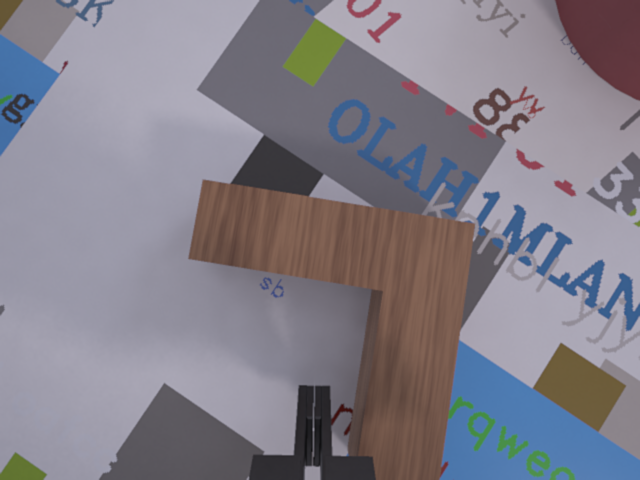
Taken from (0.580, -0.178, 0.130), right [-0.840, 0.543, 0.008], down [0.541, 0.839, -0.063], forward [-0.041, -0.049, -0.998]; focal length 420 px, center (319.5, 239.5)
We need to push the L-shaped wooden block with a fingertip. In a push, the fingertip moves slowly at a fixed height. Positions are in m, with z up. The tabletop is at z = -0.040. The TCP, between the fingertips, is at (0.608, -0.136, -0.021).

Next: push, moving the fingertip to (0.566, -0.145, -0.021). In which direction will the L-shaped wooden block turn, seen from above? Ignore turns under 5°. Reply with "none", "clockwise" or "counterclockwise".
counterclockwise

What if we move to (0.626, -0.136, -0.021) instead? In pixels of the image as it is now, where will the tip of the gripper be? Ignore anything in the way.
(269, 438)

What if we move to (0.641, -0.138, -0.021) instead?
(231, 457)
